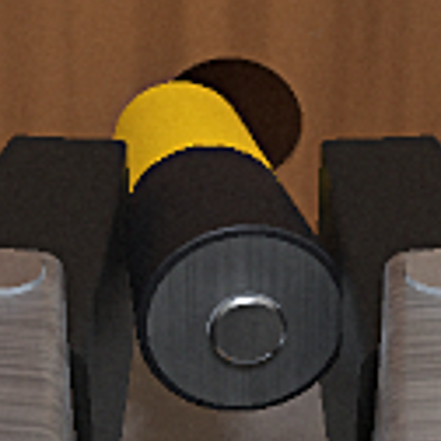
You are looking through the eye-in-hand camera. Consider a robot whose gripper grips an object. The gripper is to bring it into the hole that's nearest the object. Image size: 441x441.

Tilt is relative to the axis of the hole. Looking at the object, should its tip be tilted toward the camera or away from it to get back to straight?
toward

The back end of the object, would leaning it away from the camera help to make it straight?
Yes

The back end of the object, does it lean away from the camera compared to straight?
No

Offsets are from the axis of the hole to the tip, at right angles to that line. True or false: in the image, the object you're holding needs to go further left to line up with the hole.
False

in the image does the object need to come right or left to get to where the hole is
right

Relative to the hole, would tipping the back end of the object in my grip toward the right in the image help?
No
